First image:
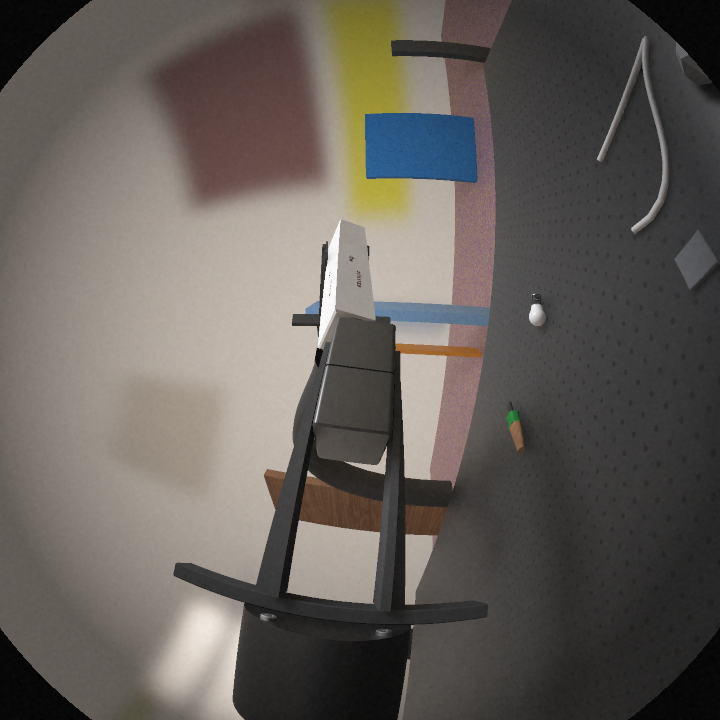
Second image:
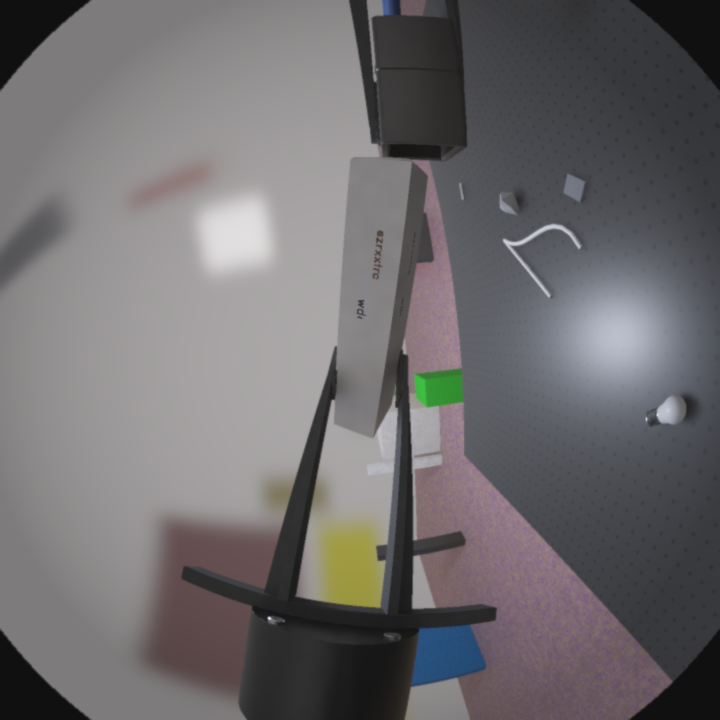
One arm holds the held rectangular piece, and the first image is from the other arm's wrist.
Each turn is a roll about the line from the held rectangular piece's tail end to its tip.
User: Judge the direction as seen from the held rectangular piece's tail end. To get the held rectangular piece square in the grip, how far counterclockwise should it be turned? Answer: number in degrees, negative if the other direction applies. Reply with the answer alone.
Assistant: -18.0
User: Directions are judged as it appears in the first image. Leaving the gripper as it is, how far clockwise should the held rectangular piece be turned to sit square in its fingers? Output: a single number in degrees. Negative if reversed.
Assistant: -18.0
